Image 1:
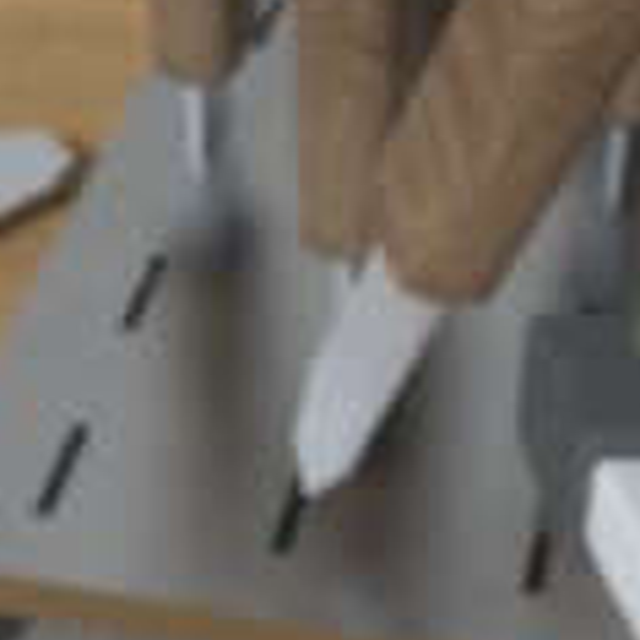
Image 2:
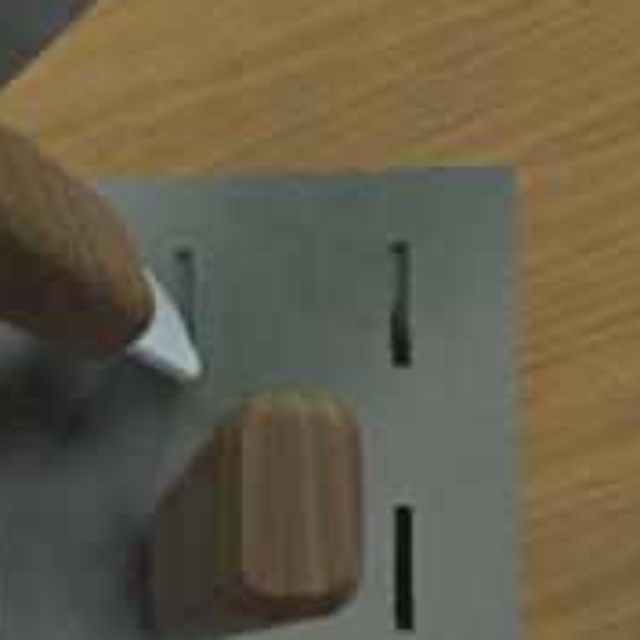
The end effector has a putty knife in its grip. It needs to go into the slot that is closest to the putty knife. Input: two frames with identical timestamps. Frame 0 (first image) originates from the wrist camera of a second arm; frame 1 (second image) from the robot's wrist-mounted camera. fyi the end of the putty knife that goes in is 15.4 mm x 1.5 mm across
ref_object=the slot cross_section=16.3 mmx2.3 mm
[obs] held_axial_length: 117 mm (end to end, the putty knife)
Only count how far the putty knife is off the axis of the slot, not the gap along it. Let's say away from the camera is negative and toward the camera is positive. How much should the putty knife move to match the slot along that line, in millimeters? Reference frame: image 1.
+3.8 mm
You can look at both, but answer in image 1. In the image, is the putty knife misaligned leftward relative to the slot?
No
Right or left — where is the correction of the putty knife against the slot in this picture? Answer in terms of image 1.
Left
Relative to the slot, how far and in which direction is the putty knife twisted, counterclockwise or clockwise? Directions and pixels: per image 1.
It's twisted 23° counterclockwise.
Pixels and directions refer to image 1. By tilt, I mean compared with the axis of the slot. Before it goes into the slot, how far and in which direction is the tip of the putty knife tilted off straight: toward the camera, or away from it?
7° away from the camera
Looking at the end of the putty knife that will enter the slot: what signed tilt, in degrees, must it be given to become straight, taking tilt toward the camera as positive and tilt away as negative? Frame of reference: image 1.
7°
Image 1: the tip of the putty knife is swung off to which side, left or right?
left
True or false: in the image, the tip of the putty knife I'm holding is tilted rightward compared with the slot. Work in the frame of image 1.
False
